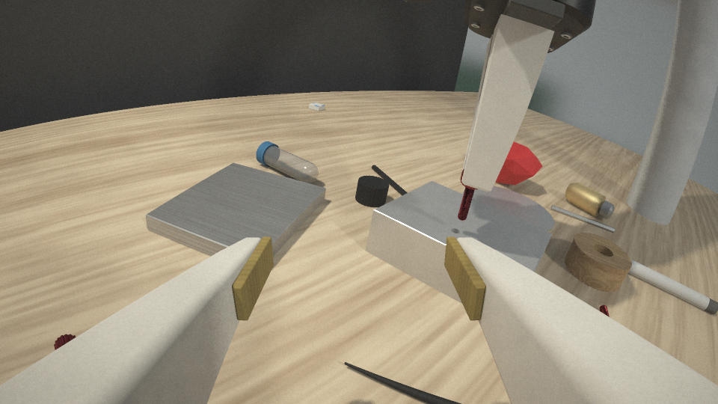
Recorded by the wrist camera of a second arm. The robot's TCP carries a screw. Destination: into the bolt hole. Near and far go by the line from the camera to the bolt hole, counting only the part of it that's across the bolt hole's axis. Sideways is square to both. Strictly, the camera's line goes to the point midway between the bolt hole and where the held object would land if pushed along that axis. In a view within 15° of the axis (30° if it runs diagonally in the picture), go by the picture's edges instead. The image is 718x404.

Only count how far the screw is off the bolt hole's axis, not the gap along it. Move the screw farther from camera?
Yes

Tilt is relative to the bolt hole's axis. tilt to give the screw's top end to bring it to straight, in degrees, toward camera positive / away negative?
-18°

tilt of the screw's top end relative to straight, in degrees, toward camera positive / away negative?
+18°

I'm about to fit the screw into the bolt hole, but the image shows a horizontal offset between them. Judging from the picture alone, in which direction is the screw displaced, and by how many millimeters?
Right, 1.1 mm.

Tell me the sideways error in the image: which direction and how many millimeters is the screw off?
Right, 1.1 mm

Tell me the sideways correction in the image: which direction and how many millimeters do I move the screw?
Left, 1.1 mm
